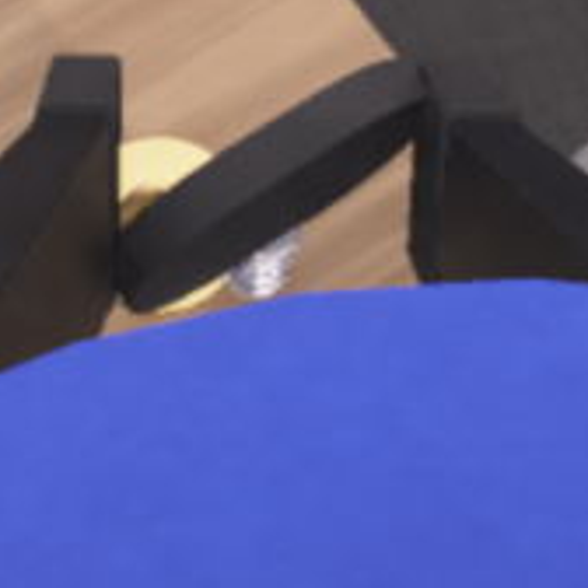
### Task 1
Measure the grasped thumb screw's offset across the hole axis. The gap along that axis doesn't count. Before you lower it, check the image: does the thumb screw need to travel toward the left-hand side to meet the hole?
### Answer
Yes

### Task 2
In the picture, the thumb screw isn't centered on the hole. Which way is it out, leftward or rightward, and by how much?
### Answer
Rightward, 14 mm

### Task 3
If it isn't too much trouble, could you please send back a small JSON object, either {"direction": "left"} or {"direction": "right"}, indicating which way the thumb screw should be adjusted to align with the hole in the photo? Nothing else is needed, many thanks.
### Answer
{"direction": "left"}

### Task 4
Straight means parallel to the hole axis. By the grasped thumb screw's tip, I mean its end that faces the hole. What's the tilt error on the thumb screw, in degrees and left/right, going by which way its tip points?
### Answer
2.5° left

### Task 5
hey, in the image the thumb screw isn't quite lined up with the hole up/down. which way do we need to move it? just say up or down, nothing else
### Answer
up

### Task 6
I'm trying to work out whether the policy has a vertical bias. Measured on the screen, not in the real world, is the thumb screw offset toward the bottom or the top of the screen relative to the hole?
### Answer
Bottom
